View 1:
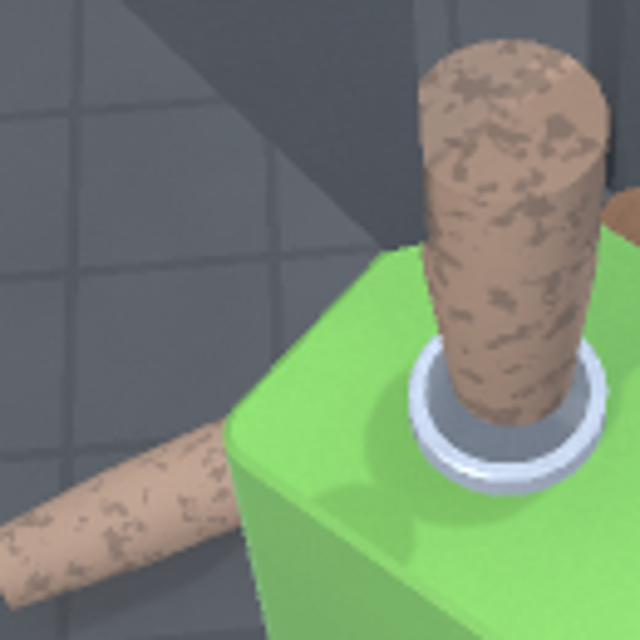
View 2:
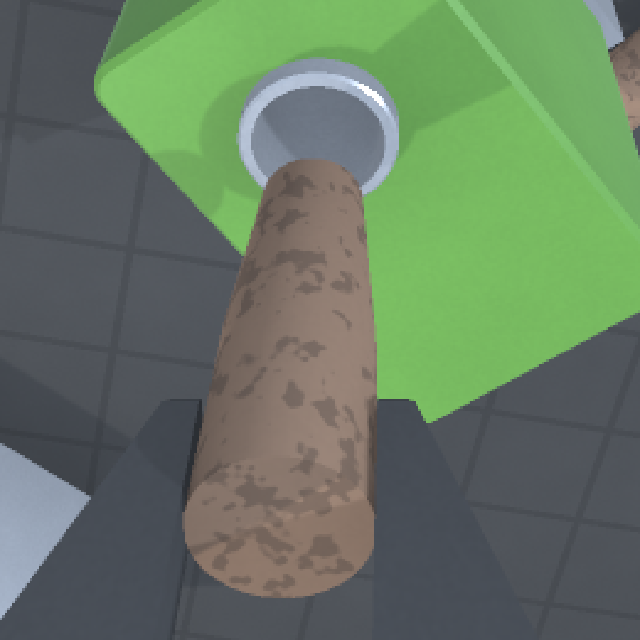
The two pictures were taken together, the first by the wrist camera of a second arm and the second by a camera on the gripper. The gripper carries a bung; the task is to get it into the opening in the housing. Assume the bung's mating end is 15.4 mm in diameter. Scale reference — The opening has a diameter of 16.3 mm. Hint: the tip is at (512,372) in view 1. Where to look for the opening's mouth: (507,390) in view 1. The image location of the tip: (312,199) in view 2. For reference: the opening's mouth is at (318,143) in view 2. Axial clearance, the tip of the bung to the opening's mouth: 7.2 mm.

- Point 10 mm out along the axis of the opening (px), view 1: (506,337)
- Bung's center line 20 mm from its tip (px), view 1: (510,257)
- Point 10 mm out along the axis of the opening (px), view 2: (312,200)
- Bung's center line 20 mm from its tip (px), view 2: (299,337)
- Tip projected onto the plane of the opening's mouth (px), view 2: (317,159)
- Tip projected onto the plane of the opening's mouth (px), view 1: (512,410)
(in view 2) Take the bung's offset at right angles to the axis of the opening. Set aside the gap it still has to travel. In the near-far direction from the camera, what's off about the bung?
It's too far from the camera.
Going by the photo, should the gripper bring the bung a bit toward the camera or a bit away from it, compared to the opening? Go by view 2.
A bit toward the camera, 2.3 mm.
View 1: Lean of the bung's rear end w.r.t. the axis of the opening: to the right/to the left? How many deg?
0.0 degrees
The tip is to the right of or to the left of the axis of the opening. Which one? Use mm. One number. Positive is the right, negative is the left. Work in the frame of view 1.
0.5
